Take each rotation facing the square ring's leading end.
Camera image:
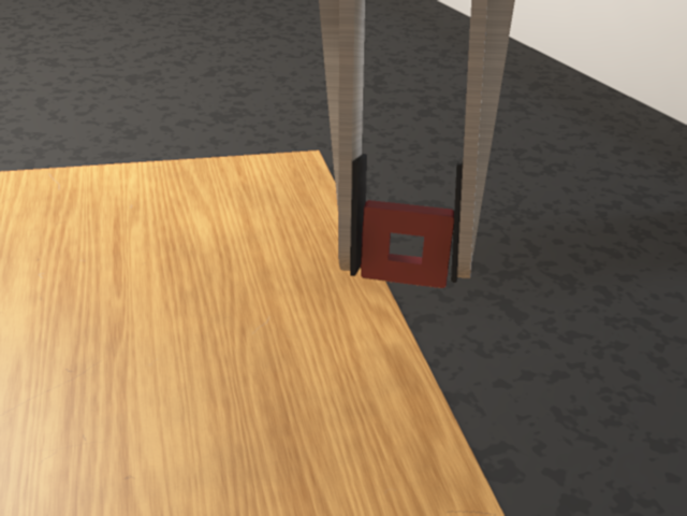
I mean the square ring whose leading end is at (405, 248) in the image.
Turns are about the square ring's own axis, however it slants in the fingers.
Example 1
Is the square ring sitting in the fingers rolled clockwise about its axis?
yes
